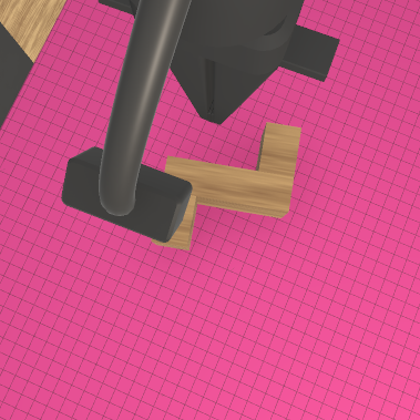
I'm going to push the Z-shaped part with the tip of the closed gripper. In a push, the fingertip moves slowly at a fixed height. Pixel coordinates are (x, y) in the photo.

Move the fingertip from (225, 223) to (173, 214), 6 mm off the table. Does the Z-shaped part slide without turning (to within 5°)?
No
